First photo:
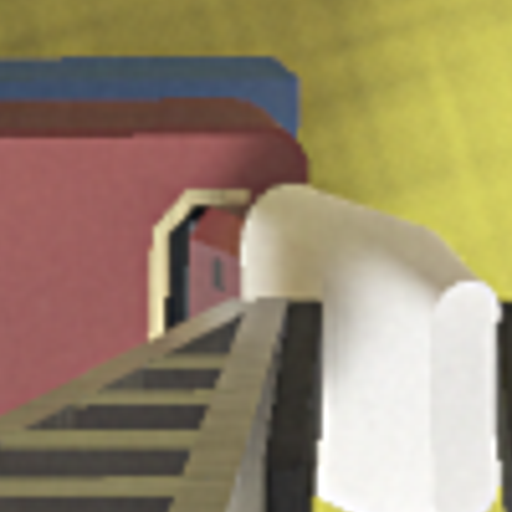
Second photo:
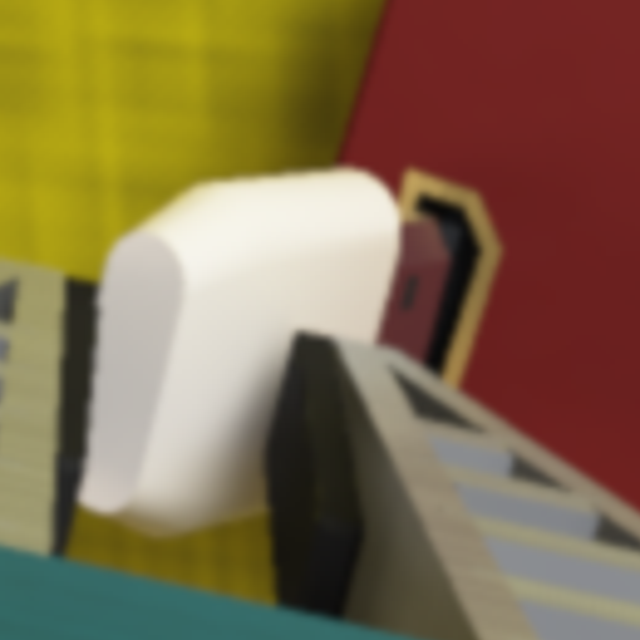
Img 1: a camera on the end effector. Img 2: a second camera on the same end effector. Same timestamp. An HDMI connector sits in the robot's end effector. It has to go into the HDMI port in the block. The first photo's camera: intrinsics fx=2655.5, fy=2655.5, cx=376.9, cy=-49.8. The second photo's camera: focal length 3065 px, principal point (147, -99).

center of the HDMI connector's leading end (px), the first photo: (214, 298)
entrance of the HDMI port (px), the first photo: (198, 300)
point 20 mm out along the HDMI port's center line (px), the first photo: (257, 380)
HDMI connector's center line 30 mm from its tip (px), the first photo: (464, 403)
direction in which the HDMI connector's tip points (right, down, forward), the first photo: [-0.58, -0.12, 0.81]
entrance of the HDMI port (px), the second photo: (423, 309)
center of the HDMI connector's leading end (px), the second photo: (402, 321)
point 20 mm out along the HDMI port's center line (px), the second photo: (359, 382)
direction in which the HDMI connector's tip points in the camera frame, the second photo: [0.58, 0.02, 0.81]
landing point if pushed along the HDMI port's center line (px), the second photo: (408, 314)
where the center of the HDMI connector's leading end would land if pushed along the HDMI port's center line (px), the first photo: (209, 291)

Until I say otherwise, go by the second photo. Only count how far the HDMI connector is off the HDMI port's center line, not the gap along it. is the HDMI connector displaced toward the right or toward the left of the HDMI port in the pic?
toward the left

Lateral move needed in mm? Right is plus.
1 mm

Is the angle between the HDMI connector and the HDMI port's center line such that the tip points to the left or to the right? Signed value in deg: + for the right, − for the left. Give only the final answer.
19.8

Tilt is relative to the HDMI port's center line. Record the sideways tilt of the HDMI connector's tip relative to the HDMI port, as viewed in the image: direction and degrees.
Right, 19.8°

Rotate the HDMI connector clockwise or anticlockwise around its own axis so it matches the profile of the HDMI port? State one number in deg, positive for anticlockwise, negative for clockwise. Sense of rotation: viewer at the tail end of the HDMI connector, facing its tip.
-2.9

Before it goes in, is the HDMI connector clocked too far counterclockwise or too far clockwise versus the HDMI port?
counterclockwise

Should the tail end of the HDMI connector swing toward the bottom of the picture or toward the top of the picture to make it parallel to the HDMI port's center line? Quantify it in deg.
down, 4.9 degrees

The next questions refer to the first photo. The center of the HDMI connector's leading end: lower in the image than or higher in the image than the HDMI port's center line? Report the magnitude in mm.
higher, 1 mm

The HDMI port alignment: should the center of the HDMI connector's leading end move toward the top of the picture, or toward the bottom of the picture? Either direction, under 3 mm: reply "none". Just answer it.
none
